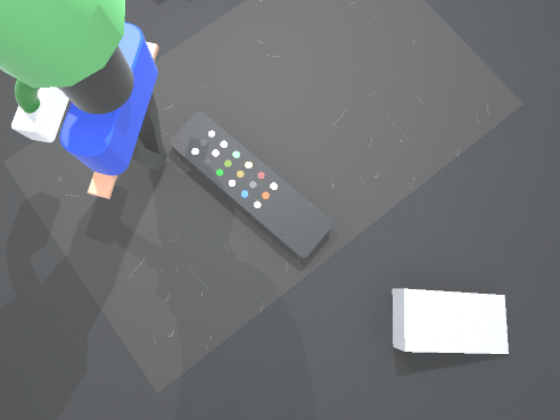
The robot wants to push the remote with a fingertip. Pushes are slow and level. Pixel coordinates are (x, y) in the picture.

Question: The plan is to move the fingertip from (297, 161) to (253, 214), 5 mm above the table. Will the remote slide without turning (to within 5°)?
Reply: No.

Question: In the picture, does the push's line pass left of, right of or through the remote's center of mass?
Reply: Right of it

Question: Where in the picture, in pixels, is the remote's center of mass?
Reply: (249, 184)
